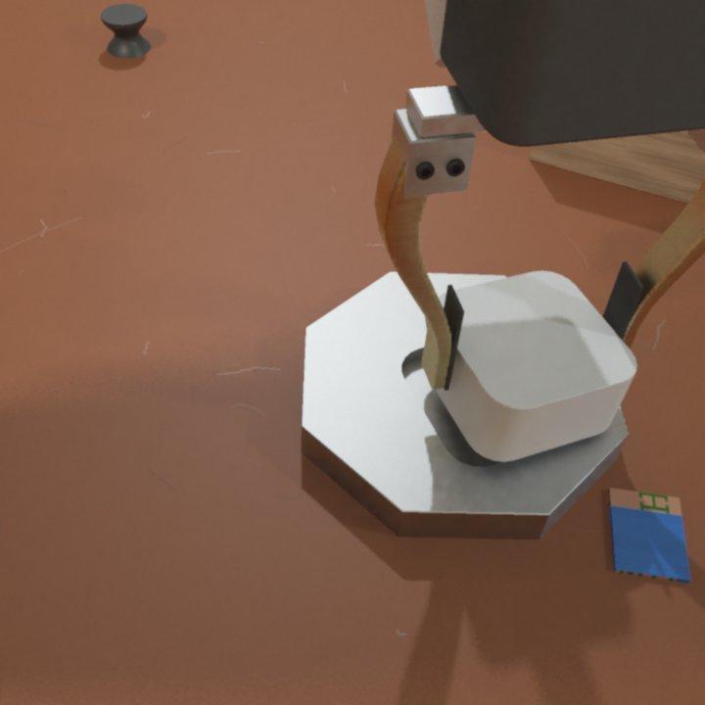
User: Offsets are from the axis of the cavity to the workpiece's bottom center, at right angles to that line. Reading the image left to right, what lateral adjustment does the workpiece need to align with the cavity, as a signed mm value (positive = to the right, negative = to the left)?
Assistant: -6.5 mm

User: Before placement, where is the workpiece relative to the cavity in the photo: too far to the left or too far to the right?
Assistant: It's too far to the right.

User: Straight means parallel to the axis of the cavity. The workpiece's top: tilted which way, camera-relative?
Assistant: Away from the camera.

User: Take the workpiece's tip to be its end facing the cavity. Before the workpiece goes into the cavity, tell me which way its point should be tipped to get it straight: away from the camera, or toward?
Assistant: Away

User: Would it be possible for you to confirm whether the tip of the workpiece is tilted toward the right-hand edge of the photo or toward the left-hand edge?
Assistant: It is tilted toward the left-hand edge.

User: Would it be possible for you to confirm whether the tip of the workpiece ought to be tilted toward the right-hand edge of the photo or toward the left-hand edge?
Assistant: It ought to be tilted toward the right-hand edge.

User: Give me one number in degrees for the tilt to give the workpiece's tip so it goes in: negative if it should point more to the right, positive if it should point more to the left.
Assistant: -2°

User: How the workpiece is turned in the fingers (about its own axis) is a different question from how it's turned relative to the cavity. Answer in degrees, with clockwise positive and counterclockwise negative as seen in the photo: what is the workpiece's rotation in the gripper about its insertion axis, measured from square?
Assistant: -9°
